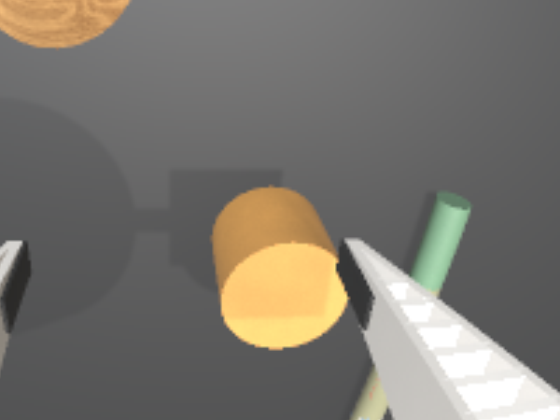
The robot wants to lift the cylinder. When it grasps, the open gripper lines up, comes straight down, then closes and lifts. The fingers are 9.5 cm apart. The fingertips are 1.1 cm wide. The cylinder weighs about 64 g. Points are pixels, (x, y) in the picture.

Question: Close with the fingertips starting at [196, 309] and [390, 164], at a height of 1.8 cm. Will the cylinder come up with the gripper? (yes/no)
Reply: yes
